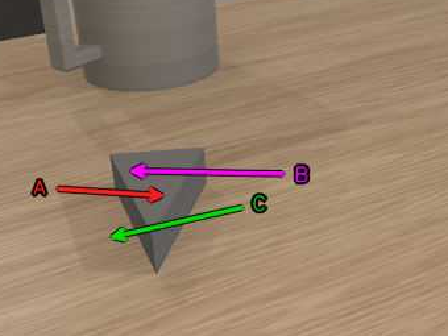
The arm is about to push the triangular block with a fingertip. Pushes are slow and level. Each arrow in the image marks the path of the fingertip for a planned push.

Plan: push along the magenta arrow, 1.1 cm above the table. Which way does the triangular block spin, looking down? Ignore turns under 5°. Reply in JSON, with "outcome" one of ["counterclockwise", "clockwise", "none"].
{"outcome": "counterclockwise"}
